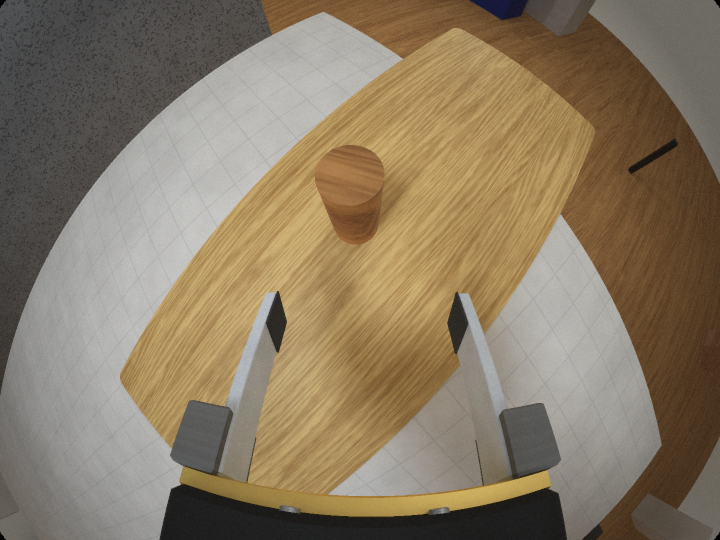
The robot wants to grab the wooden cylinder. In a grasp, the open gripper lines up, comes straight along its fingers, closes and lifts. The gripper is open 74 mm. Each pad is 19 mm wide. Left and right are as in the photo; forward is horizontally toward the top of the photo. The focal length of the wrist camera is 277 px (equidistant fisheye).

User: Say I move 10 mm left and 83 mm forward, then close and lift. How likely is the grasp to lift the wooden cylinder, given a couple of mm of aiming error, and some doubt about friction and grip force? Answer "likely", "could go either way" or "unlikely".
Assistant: could go either way

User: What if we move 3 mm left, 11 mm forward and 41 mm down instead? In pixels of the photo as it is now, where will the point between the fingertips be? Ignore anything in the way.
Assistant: (362, 289)

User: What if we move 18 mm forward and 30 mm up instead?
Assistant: (367, 252)

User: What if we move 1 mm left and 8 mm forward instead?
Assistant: (364, 290)

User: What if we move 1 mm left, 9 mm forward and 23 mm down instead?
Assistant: (366, 290)
